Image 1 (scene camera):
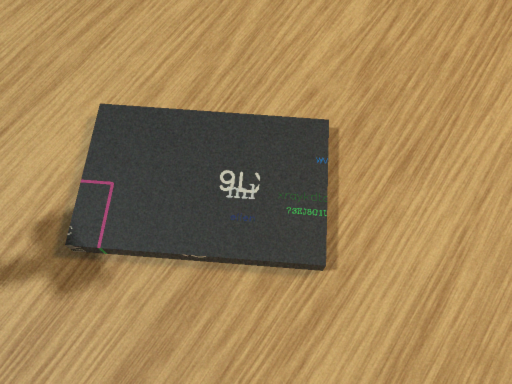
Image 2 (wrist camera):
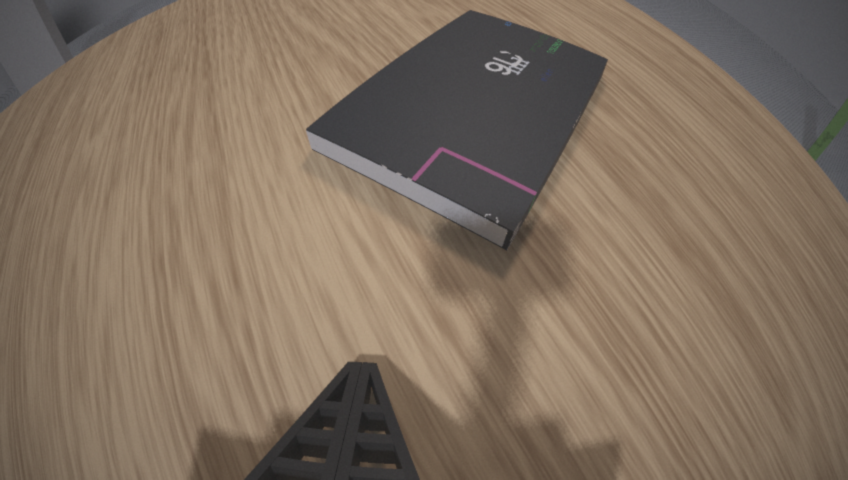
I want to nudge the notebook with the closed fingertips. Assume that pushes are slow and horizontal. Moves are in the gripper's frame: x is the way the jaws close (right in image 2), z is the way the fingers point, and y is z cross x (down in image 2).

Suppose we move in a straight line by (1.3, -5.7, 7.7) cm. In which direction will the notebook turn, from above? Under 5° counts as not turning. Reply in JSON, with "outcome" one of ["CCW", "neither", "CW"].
{"outcome": "CW"}
